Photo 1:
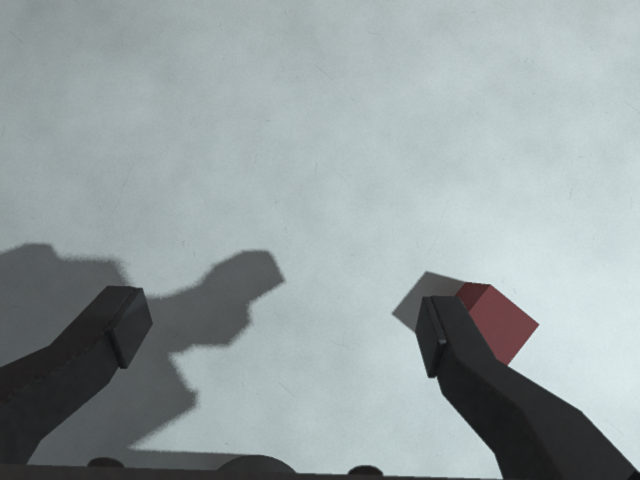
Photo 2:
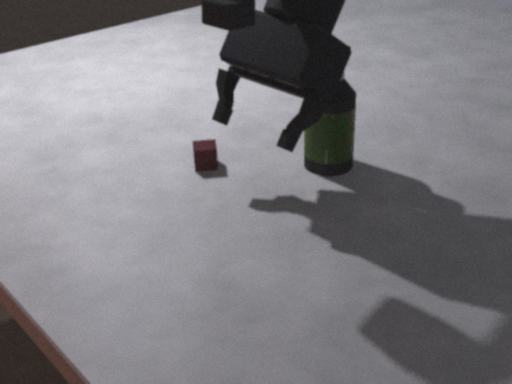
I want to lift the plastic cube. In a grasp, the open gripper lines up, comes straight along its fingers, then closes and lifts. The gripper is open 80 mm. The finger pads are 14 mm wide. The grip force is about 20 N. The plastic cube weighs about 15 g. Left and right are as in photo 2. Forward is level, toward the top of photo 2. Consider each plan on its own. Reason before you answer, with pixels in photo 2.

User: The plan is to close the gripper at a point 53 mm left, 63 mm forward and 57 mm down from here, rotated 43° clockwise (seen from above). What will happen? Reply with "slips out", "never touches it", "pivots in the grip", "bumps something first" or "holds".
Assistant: Open fingertips: [205, 143] and [203, 176]
Their height above the table: 10 mm
Way in: clear.
The fingers overlap it by 21 mm from their tips.
Width at the pads: 25 mm
Once gripped, the pads press on it head-on.
Weight: about 15 g
Center of mass: [205, 155]
The pads can hold that.
Answer: holds

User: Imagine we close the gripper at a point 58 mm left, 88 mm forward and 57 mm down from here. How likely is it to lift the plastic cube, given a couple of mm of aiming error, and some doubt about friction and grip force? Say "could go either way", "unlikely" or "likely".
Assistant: Open fingertips: [178, 138] and [225, 159]
Their height above the table: 10 mm
Way in: clear.
The fingers overlap it by 16 mm from their tips.
They meet a corner or a slope.
That's too steep for friction to hold.
Answer: unlikely

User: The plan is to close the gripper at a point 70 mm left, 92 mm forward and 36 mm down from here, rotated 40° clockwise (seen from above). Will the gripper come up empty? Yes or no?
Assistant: Open fingertips: [189, 116] and [190, 146]
Their height above the table: 31 mm
Way in: clear.
Between the pads: nothing. They close 2 mm short of it.
Answer: Yes

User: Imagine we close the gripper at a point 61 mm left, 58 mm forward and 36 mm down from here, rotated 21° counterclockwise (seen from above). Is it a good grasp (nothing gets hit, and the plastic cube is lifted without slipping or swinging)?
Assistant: Open fingertips: [163, 138] and [229, 149]
Their height above the table: 32 mm
Way in: clear.
Between the pads: nothing. They close 2 mm short of it.
Answer: No.
